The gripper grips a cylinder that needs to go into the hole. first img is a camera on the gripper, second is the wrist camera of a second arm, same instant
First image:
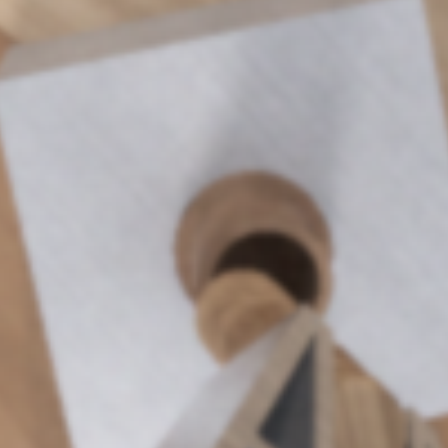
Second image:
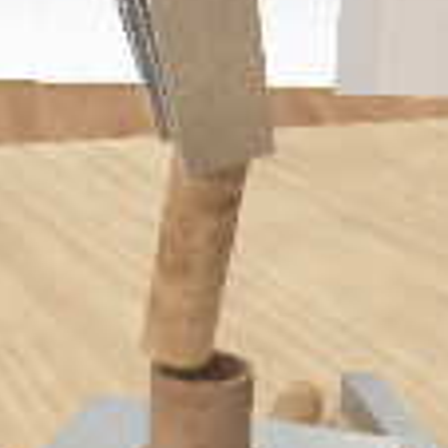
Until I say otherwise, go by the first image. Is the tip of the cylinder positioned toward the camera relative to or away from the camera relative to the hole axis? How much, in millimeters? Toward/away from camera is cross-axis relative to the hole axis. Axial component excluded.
away, 2 mm
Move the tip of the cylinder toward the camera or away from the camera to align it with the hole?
toward
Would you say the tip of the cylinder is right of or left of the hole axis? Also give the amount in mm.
left, 4 mm
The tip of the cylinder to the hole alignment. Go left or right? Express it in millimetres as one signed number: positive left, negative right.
-4
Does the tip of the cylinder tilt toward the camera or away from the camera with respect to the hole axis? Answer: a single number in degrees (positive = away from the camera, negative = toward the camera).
-3
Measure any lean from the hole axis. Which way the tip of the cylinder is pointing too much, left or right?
It points too much to the left.
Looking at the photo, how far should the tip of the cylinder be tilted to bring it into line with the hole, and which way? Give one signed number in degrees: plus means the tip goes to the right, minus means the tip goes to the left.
9°
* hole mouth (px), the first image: (265, 284)
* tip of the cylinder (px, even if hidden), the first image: (239, 315)
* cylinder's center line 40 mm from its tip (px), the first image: (346, 432)
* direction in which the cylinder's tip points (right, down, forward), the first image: [-0.29, -0.13, 0.95]
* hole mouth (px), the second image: (202, 367)
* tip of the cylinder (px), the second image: (175, 353)
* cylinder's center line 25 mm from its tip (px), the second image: (204, 192)
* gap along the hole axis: 2 mm
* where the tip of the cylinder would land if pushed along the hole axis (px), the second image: (174, 368)
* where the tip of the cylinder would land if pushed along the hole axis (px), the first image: (237, 309)
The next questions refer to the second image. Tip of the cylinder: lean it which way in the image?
Right
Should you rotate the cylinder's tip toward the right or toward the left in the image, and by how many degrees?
Toward the right, 8°
